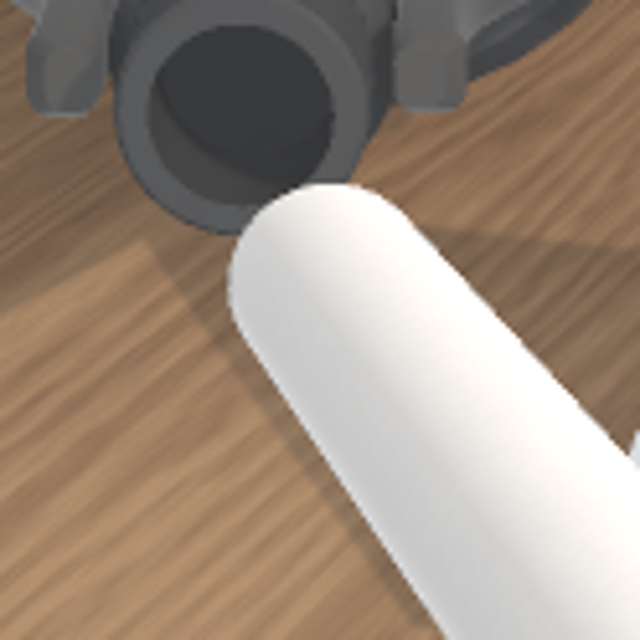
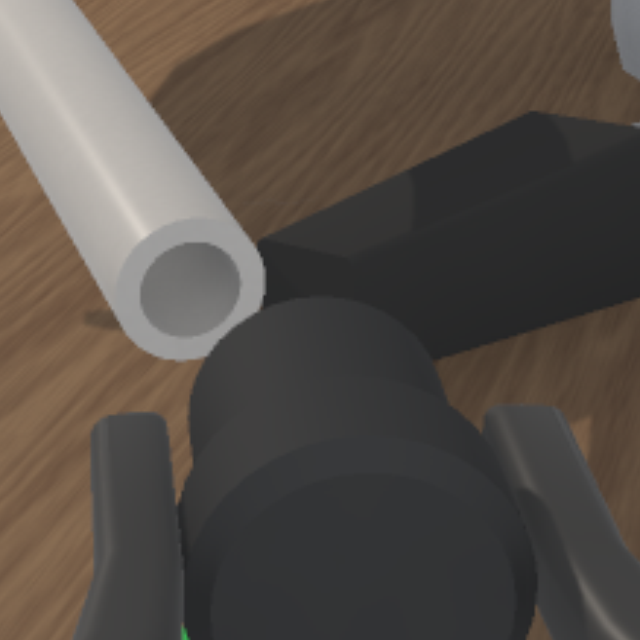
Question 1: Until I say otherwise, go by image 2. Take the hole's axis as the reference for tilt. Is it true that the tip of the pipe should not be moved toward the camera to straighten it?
No
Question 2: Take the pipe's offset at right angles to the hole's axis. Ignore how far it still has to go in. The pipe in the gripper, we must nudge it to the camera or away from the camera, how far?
To the camera, 2 mm.
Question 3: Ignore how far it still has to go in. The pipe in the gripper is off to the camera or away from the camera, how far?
Away from the camera, 2 mm.
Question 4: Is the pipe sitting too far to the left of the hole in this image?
Yes
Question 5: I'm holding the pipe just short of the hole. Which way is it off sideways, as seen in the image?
Left.
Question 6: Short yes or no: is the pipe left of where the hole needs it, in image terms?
Yes
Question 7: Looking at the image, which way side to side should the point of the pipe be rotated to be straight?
Left
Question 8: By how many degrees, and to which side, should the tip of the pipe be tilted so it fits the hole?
11° to the left
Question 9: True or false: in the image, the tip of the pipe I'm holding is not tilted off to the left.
True
